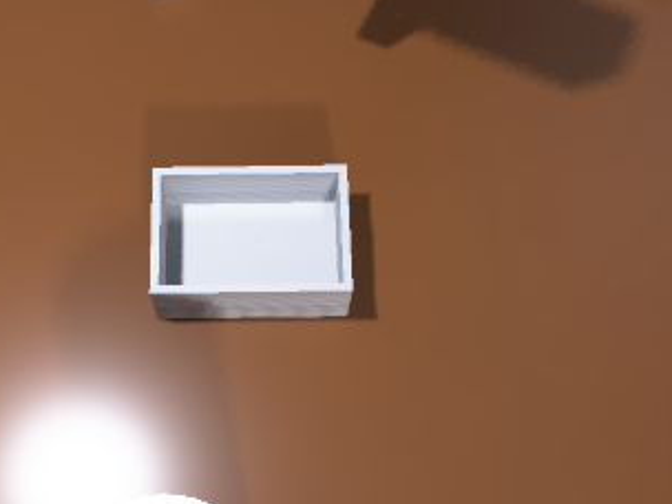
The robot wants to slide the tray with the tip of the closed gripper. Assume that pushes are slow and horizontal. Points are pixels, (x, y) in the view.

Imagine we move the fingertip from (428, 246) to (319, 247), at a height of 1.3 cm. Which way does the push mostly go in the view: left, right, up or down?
left

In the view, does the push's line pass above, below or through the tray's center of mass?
Through it

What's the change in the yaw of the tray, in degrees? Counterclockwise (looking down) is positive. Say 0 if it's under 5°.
0
